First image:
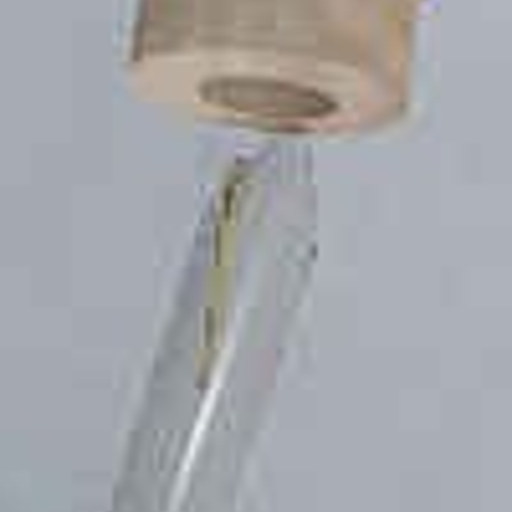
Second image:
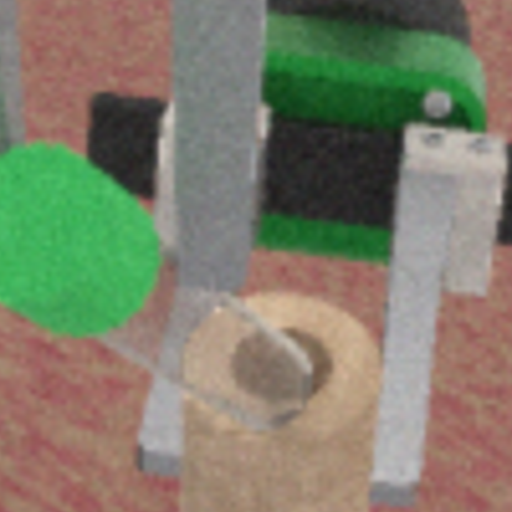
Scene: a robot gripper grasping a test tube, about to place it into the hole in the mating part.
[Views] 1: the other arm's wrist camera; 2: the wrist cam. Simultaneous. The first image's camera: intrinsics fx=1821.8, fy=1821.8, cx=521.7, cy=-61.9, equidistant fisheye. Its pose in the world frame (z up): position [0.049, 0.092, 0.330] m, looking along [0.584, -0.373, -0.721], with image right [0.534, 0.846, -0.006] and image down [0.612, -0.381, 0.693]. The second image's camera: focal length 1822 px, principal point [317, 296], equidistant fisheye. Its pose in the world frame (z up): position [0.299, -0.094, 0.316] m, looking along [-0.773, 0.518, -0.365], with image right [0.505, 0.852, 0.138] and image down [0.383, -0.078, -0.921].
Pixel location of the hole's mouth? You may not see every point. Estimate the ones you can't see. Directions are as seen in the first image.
[267, 98]

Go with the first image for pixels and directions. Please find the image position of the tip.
[295, 129]

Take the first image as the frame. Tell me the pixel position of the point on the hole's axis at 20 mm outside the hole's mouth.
[239, 332]

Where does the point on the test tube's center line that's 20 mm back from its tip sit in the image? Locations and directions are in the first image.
[227, 329]

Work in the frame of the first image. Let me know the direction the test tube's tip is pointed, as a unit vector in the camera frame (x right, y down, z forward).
[0.34, -0.93, -0.16]

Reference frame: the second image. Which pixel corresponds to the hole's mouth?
[281, 364]

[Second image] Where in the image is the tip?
[292, 399]

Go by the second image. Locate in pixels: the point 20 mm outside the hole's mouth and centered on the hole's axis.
[287, 242]

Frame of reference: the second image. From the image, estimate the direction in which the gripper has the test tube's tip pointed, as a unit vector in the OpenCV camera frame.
[0.28, 0.25, 0.93]

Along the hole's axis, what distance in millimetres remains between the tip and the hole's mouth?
1 mm

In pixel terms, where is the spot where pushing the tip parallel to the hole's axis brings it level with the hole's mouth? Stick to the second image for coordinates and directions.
[291, 404]

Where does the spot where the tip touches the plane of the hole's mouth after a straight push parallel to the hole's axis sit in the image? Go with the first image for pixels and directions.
[296, 119]

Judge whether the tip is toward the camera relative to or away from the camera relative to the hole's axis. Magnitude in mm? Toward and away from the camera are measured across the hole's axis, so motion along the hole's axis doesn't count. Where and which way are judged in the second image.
Toward, 6 mm

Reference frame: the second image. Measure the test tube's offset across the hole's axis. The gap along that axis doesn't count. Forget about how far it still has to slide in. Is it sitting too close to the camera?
Yes

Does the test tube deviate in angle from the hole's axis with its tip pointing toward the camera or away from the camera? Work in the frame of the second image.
Away

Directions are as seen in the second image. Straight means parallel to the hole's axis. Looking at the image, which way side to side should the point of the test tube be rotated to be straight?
Left

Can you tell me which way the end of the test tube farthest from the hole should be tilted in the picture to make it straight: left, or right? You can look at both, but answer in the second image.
Right

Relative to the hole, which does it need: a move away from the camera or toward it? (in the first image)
toward

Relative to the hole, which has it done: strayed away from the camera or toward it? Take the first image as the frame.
away

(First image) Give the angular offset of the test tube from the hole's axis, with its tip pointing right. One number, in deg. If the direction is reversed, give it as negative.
11.2

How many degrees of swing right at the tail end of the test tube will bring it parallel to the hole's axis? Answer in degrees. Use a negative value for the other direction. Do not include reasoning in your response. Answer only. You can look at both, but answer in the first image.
11.2
